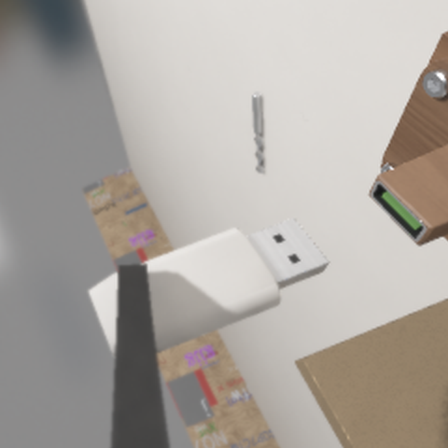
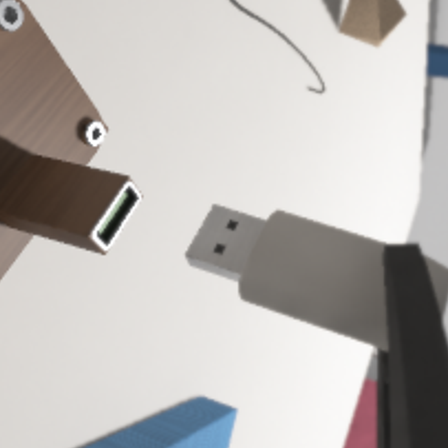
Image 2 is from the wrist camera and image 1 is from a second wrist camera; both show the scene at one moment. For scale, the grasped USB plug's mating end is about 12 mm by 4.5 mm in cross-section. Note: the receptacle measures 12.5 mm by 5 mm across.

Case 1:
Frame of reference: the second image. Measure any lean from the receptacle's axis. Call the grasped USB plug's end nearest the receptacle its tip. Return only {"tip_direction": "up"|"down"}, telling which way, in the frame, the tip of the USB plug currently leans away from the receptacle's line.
{"tip_direction": "up"}

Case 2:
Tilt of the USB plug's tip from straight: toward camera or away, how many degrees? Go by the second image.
Toward, 6°

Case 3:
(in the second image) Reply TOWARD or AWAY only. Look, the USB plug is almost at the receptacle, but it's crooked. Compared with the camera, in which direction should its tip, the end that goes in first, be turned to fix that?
AWAY
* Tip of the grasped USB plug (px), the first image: [308, 244]
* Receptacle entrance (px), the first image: [396, 210]
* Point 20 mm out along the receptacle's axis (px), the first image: [305, 249]
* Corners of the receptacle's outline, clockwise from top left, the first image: [378, 182], [424, 227], [415, 239], [372, 195]
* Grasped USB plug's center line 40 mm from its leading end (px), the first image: [132, 312]
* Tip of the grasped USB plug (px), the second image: [201, 233]
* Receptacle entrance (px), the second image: [118, 215]
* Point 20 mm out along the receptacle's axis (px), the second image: [203, 237]
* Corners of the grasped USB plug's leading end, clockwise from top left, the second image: [213, 202], [217, 214], [189, 266], [183, 255]
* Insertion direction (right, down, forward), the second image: [-0.93, -0.20, 0.30]
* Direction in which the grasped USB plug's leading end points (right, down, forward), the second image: [-0.94, -0.27, 0.20]
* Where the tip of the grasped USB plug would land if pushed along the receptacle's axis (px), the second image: [120, 213]
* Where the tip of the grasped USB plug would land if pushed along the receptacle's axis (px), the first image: [394, 207]
